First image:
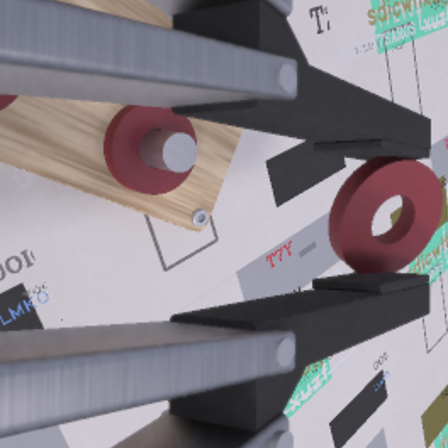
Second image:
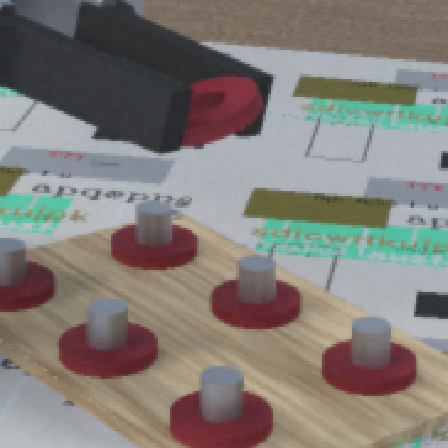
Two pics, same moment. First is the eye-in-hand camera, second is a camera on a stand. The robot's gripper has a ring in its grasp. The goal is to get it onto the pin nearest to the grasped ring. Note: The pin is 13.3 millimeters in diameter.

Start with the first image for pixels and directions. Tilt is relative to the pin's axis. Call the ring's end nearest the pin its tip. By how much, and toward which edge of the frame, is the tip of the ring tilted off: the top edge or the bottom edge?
15° toward the top edge

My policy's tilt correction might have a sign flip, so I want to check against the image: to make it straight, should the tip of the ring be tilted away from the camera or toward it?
The tip should be tilted toward the camera.

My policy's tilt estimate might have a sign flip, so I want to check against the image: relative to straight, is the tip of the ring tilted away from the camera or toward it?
The tip is tilted away from the camera.

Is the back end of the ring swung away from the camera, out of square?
No

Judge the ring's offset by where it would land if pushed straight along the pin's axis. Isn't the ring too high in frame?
No
